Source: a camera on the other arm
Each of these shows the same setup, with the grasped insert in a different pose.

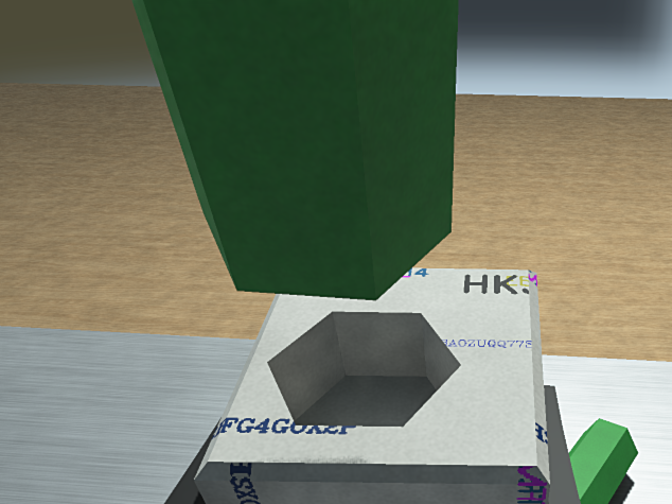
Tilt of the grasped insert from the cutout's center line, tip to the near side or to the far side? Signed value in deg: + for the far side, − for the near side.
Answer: +8.1
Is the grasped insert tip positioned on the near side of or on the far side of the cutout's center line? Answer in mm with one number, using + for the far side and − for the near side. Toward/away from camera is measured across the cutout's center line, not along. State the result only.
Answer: -5
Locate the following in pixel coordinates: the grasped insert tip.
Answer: [328, 222]
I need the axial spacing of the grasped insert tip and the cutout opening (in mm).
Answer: 31 mm

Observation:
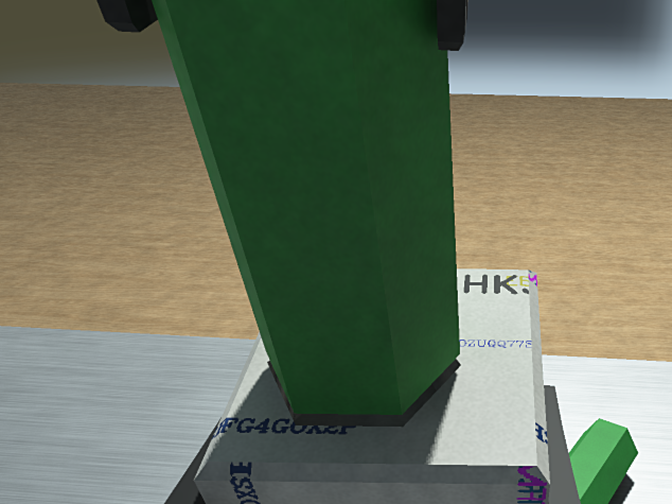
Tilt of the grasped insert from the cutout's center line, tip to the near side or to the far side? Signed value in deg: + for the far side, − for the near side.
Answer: +0.2
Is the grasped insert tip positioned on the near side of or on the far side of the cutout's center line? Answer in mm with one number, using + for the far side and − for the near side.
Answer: 0
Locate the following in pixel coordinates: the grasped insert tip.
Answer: [363, 352]
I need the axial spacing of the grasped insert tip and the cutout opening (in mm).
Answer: 3 mm

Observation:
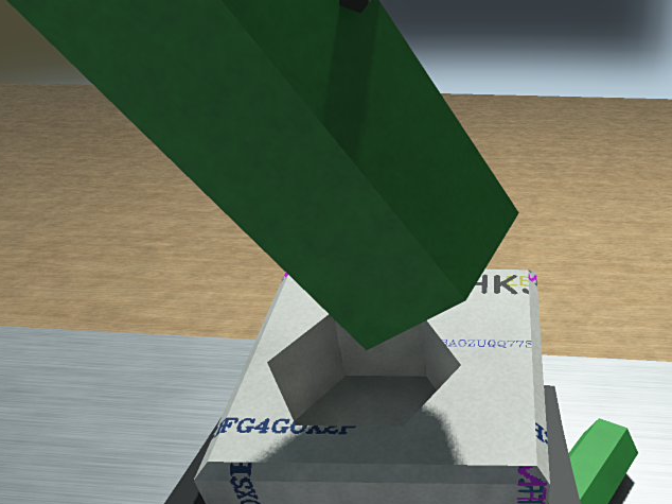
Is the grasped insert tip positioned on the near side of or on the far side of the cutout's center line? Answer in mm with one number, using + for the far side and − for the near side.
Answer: -3
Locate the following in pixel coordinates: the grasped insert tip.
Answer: [423, 264]
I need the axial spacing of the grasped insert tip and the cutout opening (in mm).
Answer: 22 mm

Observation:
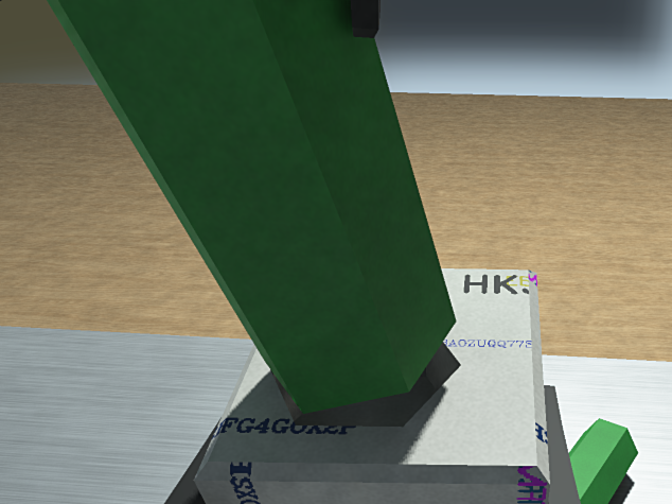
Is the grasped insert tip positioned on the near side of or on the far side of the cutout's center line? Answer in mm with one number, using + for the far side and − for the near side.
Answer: 0
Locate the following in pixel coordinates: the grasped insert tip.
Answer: [360, 341]
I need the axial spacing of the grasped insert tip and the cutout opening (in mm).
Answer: 5 mm

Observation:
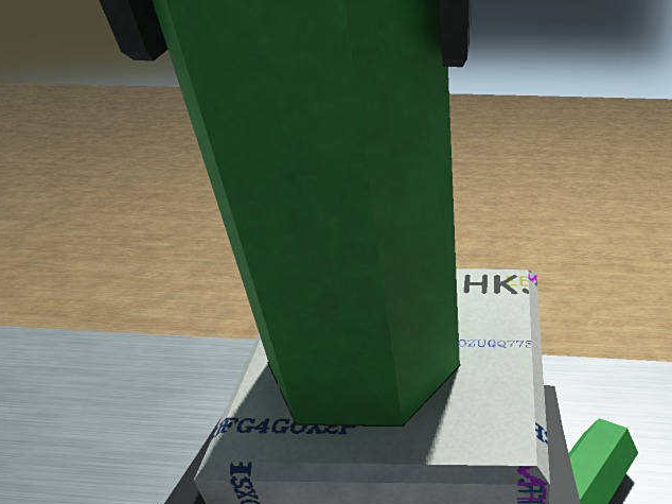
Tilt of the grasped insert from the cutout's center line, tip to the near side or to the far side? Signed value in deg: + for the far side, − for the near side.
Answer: 0.0
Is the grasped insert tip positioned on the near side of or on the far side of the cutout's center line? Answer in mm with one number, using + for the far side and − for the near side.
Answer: 0
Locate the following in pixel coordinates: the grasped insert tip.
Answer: [364, 363]
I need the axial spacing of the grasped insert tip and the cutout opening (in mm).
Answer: 0 mm

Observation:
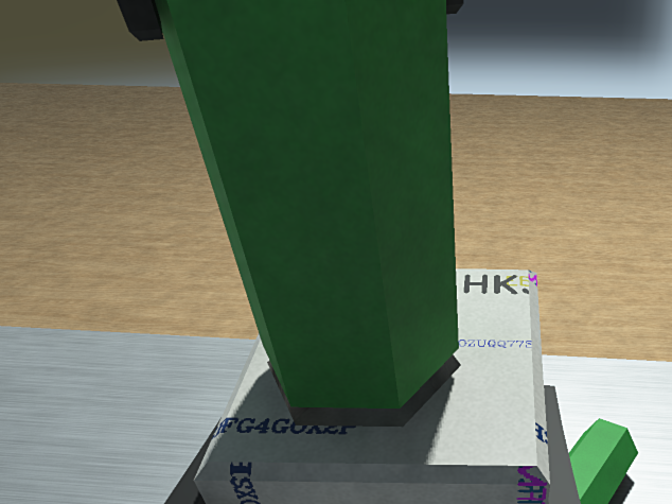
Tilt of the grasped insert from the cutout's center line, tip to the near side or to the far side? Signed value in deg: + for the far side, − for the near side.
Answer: 0.0
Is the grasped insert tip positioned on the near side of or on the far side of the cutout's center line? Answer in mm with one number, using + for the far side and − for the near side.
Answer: 0
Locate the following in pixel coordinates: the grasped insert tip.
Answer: [360, 346]
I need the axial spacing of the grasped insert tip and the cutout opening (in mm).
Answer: 4 mm

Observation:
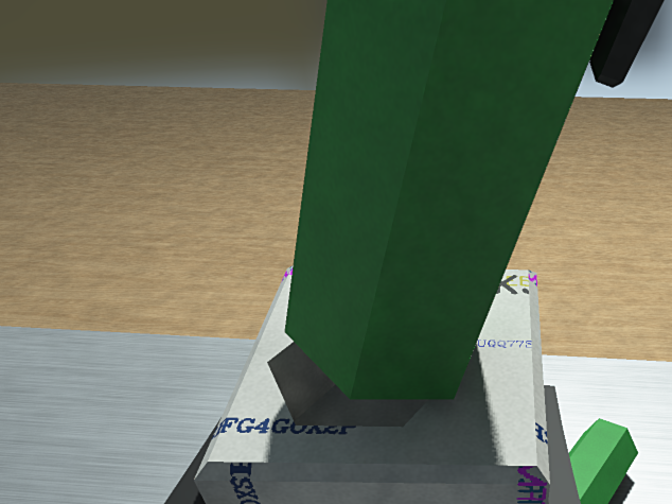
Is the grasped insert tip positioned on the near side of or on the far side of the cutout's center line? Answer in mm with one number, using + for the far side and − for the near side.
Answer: 0
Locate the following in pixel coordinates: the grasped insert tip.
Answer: [387, 336]
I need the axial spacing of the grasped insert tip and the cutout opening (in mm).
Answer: 5 mm

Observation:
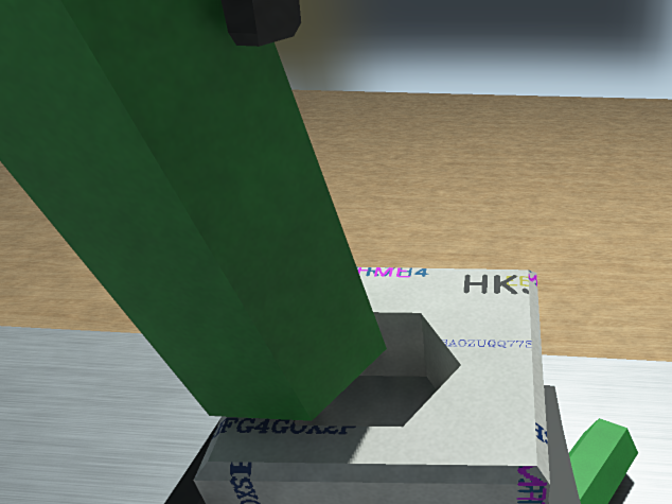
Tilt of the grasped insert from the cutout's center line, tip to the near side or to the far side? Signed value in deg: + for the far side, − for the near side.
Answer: +6.5
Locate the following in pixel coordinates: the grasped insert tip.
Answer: [289, 345]
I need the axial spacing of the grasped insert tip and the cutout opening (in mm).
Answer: 6 mm
